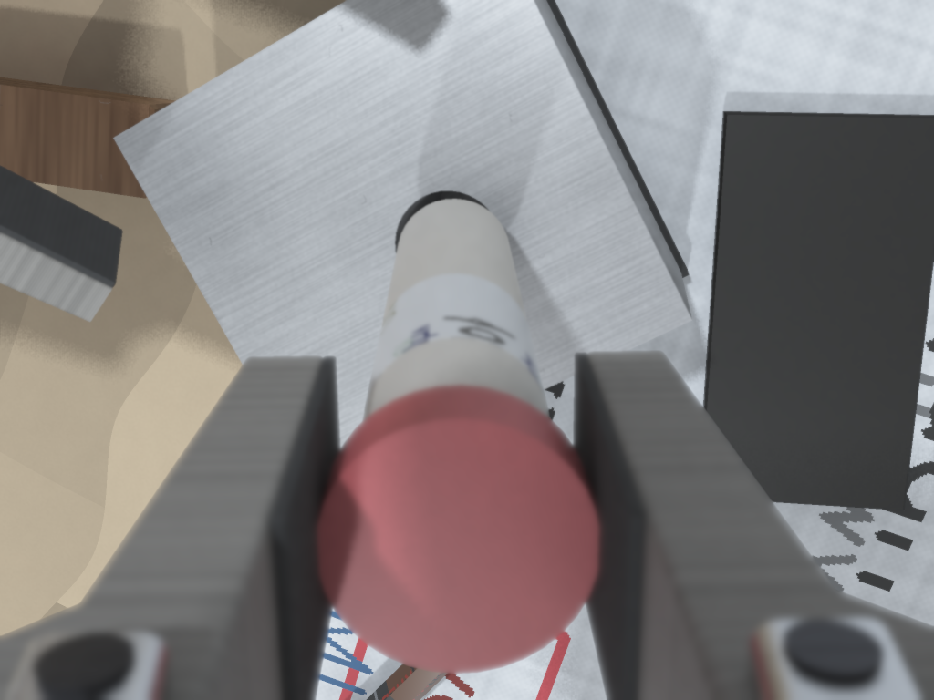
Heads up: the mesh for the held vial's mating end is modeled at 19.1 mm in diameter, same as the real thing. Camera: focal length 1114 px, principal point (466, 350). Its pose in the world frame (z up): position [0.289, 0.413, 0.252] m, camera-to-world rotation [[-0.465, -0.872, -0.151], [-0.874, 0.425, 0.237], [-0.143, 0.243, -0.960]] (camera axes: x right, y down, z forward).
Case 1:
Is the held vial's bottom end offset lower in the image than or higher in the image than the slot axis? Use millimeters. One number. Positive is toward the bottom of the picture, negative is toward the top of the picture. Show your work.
Tip at (453, 253), slot at (448, 245)
Gap along the axis ≈ 11.9 mm
Pushed straight in, it lands at (464, 242)
Its miss has a component of 2.9 px toward the top of the picture
Scale that way ≈ 5.5 px/mm
Offset = 2.9 / 5.5 = 0.5 mm
Final answer: -0.5

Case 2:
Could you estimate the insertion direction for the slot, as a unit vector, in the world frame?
[0.00, 0.00, -1.00]

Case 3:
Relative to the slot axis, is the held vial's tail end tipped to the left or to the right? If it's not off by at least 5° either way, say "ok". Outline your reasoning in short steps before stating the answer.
Tip at (453, 253)
50 mm back along its center line: (455, 342)
If it were straight, that would be at (393, 316)
The difference has a component of 60.9 px to the right
At about 7.75 px/mm, that's 60.9 / 7.75 = 7.9 mm
Its tail end leans asin(7.9 / 50) = 9° that way, so its tip points to the left
Final answer: Right

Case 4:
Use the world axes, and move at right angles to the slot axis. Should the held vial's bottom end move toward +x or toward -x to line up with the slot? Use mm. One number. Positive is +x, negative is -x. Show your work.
Move to the right ≈ -2.9 mm, along [-0.47, -0.88, 0.00]
Move toward the bottom of the picture ≈ 0.5 mm, along [-0.88, 0.47, 0.00]
x: -2.9 × -0.47 + 0.5 × -0.88 = 0.9 mm
Final answer: 0.9

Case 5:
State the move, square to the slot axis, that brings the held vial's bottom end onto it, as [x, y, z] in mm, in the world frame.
[0.9, 2.8, 0.0]

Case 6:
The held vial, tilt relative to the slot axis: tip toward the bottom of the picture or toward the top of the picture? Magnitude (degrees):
Up, 4°

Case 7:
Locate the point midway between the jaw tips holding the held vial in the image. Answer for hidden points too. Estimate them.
(456, 449)

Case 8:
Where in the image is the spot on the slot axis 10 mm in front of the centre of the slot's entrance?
(439, 254)

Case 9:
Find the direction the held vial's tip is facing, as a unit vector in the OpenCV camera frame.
[-0.01, -0.31, 0.95]

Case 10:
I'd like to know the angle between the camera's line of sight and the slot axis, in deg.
13°

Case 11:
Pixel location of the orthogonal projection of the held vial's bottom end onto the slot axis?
(437, 255)

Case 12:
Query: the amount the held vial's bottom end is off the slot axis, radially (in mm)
2.9 mm
